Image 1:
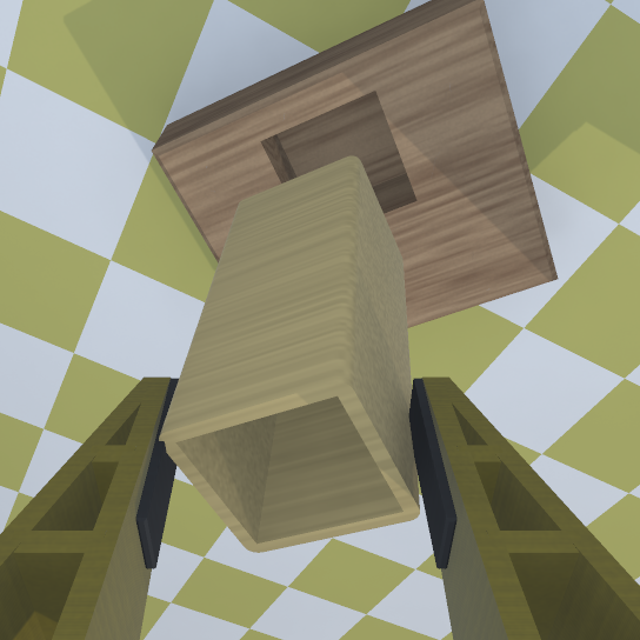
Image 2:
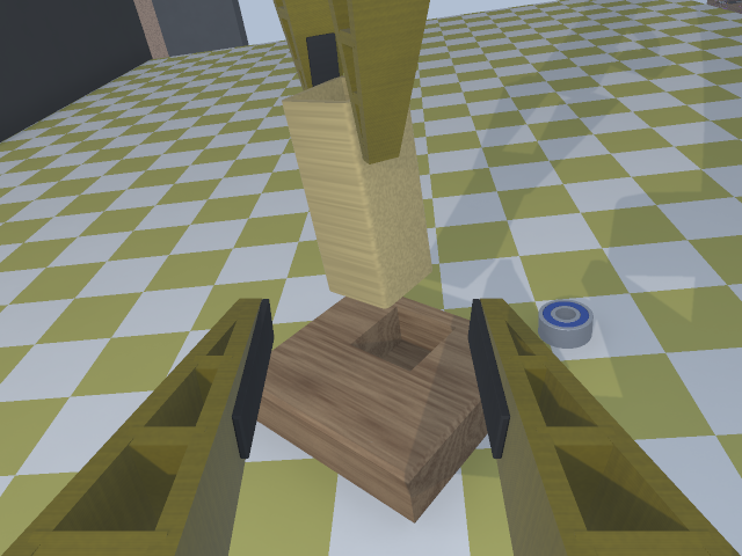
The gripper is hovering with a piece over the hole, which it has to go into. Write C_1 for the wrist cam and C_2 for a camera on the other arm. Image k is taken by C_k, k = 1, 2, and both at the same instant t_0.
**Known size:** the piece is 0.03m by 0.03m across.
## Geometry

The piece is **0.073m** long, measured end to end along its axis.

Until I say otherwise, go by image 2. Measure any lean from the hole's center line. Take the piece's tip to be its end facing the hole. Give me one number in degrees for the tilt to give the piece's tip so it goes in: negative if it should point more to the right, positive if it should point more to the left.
+2°

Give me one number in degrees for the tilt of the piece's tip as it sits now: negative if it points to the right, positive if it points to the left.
-2°

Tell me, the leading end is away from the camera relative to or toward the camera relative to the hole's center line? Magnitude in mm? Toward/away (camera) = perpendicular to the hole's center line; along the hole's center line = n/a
away, 2.2 mm

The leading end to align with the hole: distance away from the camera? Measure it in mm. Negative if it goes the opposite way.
-2.2

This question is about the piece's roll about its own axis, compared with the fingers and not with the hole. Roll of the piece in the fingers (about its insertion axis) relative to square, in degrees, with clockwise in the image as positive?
-26°

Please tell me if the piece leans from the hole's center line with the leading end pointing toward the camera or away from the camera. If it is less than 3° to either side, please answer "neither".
neither

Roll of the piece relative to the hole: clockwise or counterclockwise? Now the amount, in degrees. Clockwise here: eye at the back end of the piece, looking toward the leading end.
counterclockwise, 1°
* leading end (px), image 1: (321, 234)
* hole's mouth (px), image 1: (340, 171)
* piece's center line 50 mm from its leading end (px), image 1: (304, 375)
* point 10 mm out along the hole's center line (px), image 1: (340, 187)
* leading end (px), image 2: (381, 279)
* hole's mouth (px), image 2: (403, 336)
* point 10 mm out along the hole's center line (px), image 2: (400, 316)
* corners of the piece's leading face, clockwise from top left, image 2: (327, 290), (376, 254), (434, 269), (386, 309)
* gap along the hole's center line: 27.0 mm
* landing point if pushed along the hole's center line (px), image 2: (389, 334)
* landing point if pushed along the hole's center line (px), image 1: (324, 186)
